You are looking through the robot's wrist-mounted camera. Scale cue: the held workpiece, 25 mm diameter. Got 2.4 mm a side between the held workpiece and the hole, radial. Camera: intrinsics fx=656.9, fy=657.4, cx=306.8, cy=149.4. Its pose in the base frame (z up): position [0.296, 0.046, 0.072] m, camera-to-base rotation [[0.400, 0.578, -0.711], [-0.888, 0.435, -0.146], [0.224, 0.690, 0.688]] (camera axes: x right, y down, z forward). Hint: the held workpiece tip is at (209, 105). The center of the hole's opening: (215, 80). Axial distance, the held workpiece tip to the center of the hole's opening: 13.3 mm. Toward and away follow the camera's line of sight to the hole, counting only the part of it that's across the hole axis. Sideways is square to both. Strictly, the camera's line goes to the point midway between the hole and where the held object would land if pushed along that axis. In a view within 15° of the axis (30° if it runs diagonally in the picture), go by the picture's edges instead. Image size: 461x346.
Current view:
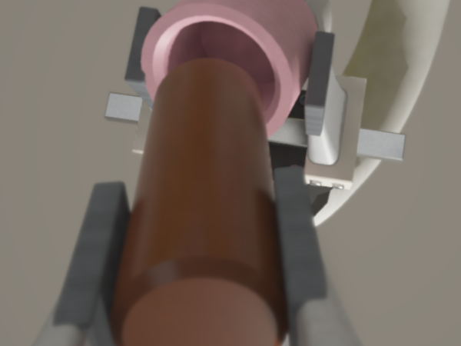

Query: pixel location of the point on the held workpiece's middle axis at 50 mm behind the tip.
(204, 236)
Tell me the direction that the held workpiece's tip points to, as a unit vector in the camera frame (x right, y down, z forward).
[-0.11, -0.50, 0.86]
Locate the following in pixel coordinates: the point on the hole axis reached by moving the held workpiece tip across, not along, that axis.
(195, 105)
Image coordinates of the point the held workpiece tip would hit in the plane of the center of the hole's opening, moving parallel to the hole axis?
(228, 79)
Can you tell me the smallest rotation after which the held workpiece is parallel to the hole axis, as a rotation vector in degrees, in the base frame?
[4, 3, 20]
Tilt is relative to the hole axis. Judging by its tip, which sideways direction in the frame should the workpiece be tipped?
Right
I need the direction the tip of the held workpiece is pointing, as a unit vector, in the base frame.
[-0.94, -0.24, 0.22]
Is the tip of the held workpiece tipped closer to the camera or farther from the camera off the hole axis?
Farther
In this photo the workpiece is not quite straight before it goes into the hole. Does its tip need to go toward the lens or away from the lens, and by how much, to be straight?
Toward the lens, 15°
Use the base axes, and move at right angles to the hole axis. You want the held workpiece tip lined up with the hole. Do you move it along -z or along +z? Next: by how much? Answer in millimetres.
0.0 mm
